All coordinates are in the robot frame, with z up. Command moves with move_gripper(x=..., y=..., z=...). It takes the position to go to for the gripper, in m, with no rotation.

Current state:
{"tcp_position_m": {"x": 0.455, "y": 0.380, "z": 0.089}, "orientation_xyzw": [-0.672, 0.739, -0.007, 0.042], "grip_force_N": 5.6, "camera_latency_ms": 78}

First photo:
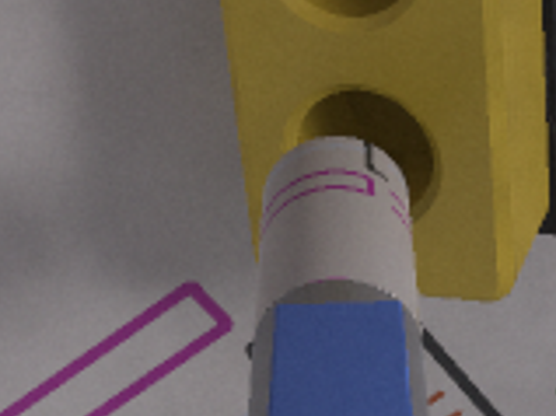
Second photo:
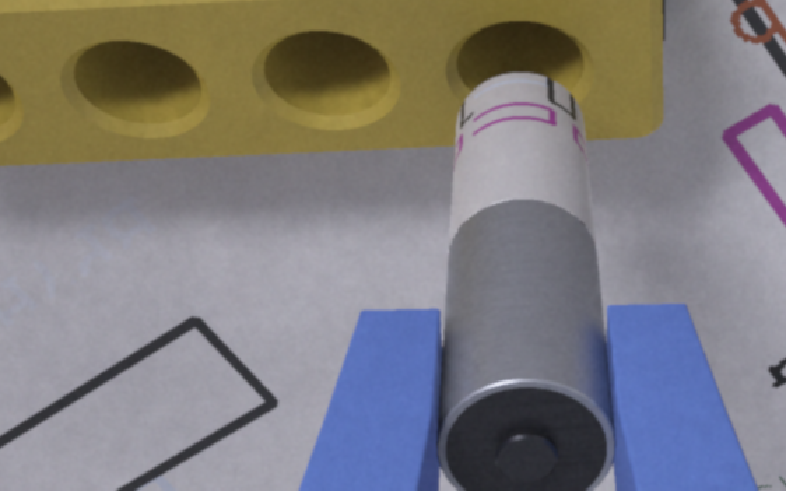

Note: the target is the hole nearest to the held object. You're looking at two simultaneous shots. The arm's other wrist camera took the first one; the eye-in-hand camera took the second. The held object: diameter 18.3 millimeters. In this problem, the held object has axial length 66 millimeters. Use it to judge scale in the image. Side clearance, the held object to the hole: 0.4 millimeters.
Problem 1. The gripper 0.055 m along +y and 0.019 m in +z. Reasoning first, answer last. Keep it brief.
Now at {"x": 0.455, "y": 0.380, "z": 0.089}
Move by {"x": 0.000, "y": 0.055, "z": 0.019}
x: 0.455 + 0.000 = 0.455
y: 0.380 + 0.055 = 0.435
z: 0.089 + 0.019 = 0.108
Final answer: move_gripper(x=0.455, y=0.435, z=0.108)
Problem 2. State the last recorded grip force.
5.6 N
